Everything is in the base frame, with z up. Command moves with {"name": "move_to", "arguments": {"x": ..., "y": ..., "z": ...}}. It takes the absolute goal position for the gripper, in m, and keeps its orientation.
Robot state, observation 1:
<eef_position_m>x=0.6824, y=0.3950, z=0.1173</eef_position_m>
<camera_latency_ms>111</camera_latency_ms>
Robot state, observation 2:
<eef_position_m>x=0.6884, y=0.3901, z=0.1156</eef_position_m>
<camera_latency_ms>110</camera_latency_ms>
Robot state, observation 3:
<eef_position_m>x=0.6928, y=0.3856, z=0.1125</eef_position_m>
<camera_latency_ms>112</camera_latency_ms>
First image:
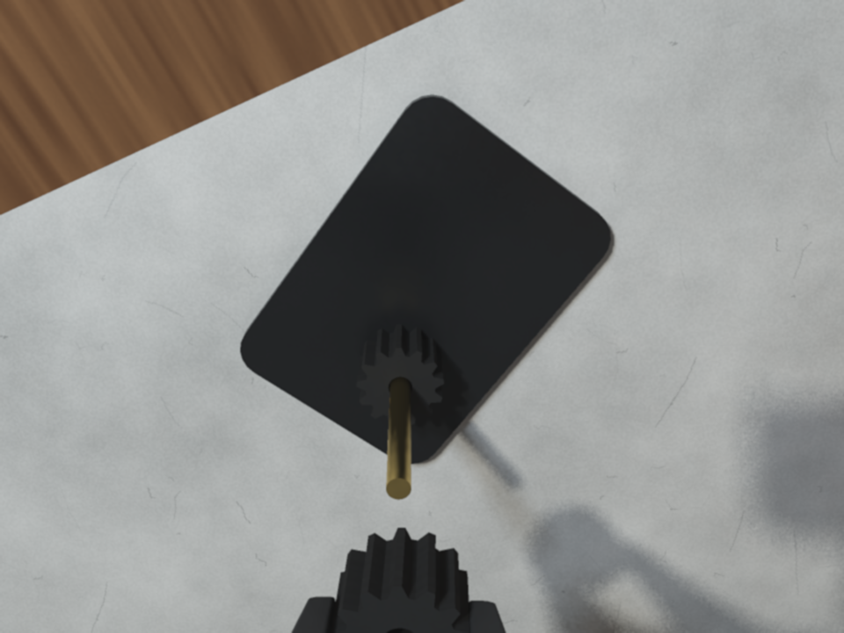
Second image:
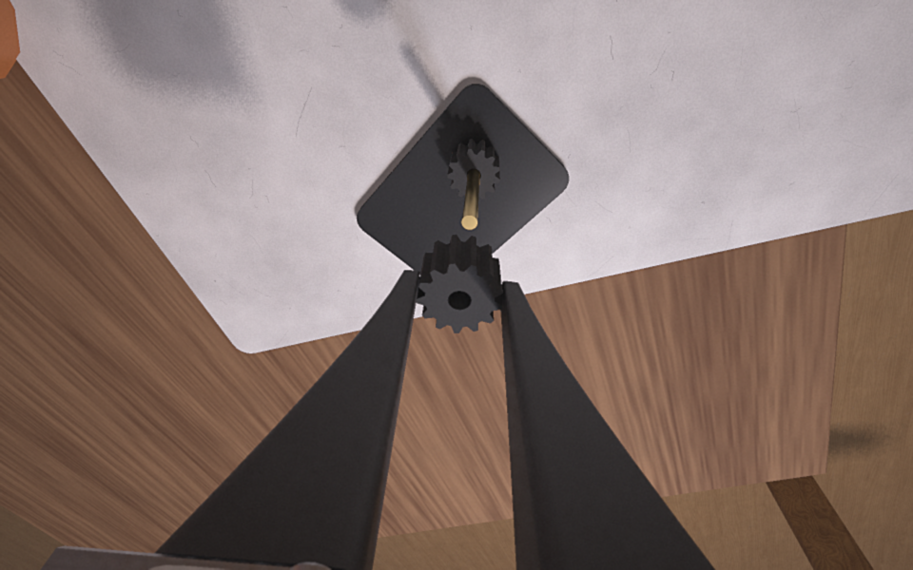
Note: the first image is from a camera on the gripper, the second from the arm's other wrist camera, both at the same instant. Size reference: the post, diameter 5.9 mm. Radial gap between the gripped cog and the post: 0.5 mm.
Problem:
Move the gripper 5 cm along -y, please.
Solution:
{"name": "move_to", "arguments": {"x": 0.6928, "y": 0.3356, "z": 0.1125}}

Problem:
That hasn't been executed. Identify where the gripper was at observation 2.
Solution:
x=0.6884, y=0.3901, z=0.1156

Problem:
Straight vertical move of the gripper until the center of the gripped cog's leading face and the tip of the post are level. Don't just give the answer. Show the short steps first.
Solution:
Now at x=0.6928, y=0.3856, z=0.1125
Move by x=0.0000, y=0.0000, z=-0.0325
x: 0.6928 + 0.0000 = 0.6928
y: 0.3856 + 0.0000 = 0.3856
z: 0.1125 - 0.0325 = 0.0800
So: {"name": "move_to", "arguments": {"x": 0.6928, "y": 0.3856, "z": 0.0800}}
